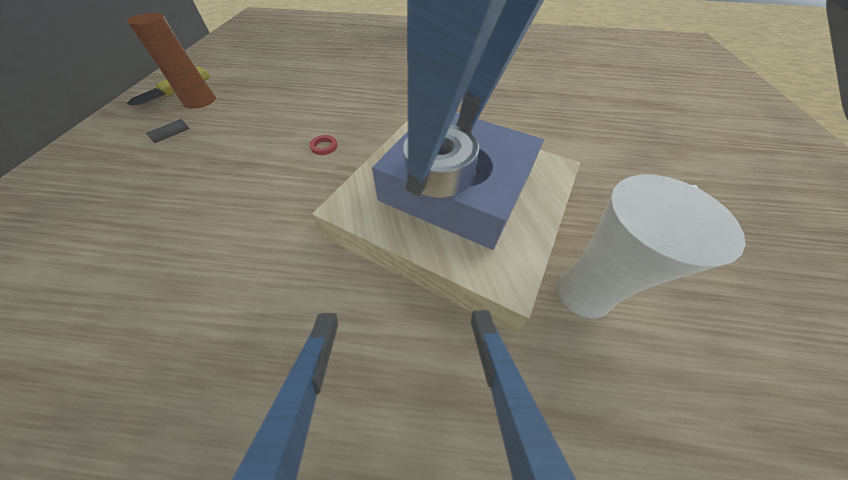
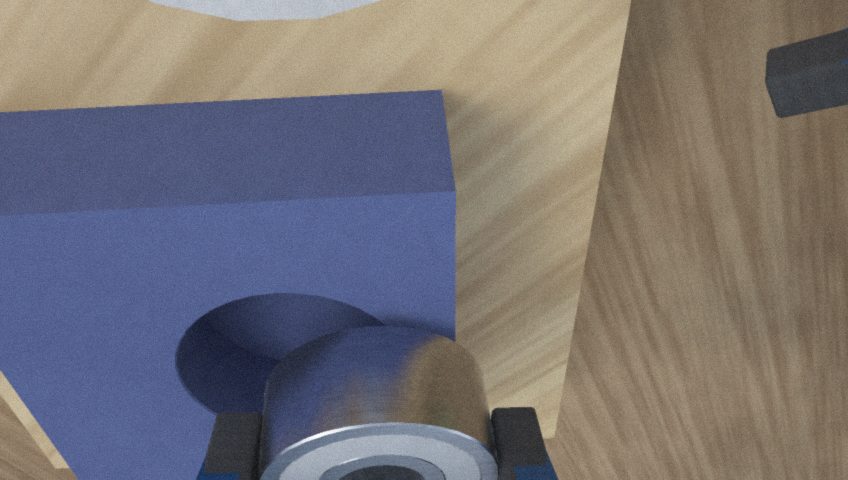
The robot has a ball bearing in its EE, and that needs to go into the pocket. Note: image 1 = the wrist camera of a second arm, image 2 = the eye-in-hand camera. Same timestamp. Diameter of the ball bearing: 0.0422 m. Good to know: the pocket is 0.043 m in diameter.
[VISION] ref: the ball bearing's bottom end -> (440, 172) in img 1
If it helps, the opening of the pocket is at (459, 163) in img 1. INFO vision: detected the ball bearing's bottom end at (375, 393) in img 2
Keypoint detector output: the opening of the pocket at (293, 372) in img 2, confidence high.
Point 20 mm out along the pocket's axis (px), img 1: (463, 135)
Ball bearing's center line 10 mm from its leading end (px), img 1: (440, 158)
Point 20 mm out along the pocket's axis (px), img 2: (283, 468)
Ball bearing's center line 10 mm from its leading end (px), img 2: (378, 440)
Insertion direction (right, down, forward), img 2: [-0.05, -0.66, 0.75]
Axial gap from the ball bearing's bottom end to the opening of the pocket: 0.17 cm
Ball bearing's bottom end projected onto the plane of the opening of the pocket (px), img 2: (375, 385)
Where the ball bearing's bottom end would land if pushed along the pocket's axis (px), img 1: (440, 174)
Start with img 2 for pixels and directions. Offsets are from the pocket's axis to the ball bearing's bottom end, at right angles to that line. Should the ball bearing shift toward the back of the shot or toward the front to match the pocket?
Toward the front
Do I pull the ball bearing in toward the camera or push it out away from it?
Pull it in toward the camera, 3.6 mm.
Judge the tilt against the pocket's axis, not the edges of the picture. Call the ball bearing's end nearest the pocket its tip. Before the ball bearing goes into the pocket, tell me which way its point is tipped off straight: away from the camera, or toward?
Toward
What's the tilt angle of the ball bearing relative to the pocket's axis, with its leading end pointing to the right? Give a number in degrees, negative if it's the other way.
-3
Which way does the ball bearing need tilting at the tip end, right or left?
Right
